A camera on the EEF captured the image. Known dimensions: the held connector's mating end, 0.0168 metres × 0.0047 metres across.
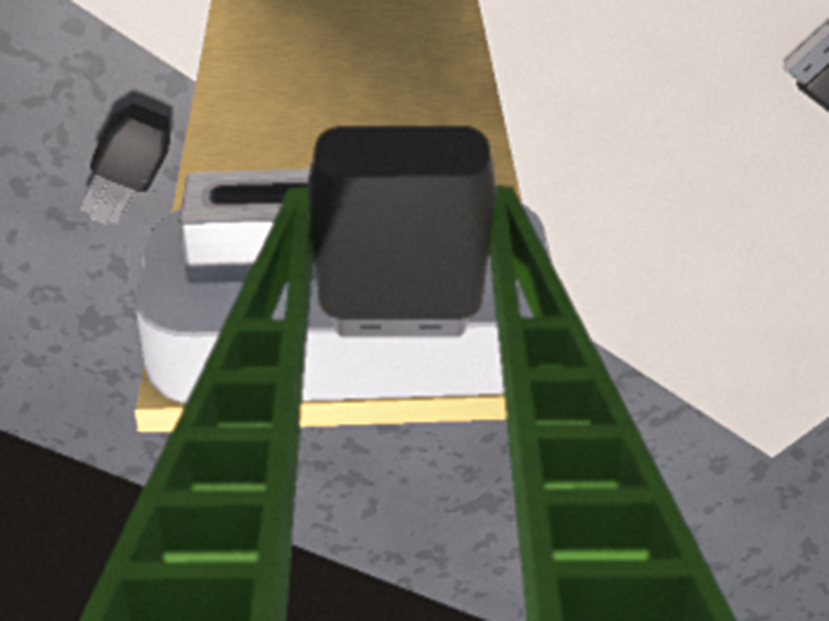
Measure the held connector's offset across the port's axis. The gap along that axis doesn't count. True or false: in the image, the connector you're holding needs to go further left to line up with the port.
True
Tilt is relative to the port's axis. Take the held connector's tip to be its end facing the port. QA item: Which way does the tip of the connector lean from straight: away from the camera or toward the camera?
The tip leans 21° away from the camera.
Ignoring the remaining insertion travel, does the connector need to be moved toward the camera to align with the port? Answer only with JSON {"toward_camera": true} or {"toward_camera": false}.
{"toward_camera": false}
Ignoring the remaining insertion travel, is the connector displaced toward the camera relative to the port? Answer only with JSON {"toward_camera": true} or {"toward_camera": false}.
{"toward_camera": true}
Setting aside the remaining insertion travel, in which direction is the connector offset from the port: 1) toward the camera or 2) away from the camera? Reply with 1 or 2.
1
